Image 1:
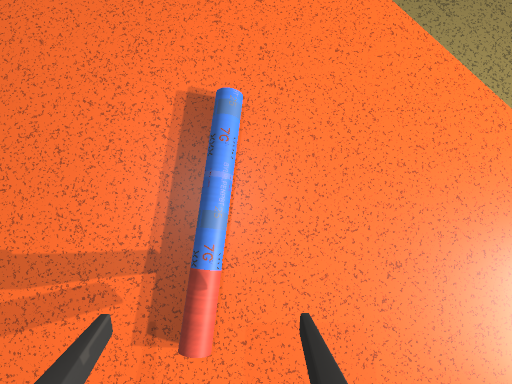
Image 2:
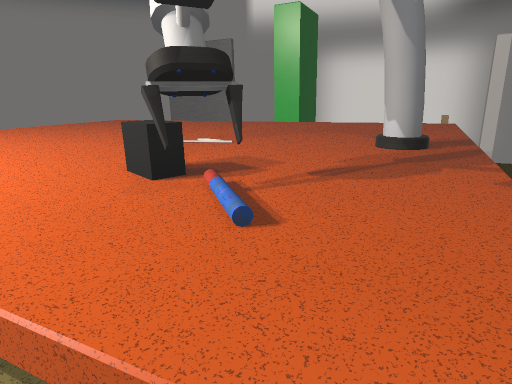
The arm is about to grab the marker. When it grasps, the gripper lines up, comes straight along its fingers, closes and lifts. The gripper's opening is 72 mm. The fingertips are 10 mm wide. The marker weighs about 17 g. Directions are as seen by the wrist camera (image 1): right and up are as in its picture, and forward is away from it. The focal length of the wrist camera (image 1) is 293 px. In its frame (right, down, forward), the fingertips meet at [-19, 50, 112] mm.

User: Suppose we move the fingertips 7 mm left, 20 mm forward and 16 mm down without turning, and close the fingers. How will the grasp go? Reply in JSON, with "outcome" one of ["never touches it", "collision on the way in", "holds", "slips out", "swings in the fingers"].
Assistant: {"outcome": "never touches it"}
